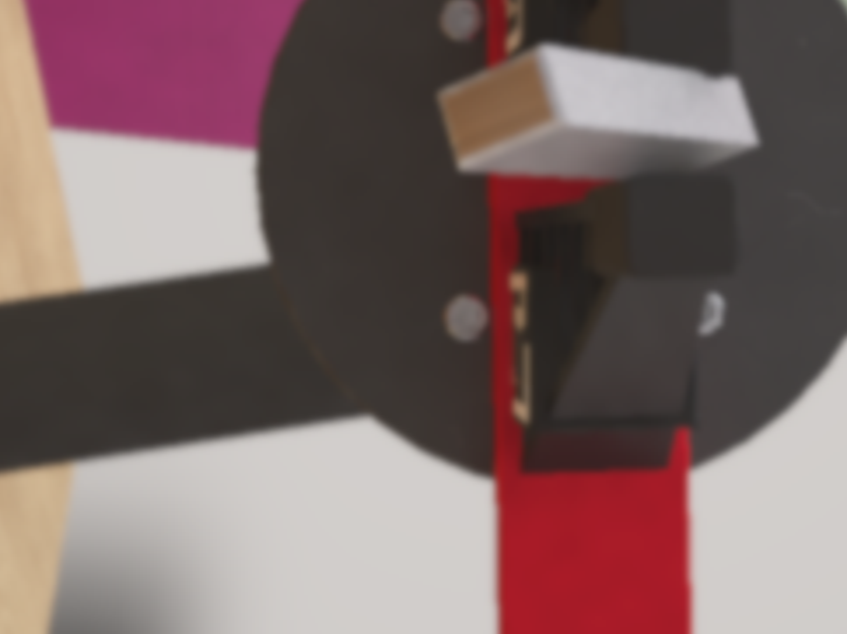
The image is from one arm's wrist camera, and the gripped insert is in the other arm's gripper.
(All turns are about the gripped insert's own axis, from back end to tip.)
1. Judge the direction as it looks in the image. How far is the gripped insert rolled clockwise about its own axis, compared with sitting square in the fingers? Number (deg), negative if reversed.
-18
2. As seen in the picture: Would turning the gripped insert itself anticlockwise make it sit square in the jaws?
No
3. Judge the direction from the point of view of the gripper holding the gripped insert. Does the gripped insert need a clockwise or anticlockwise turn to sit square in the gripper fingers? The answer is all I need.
Anticlockwise
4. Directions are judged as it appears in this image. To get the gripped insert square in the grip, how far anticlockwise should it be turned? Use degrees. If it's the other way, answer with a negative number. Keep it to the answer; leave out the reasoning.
-18
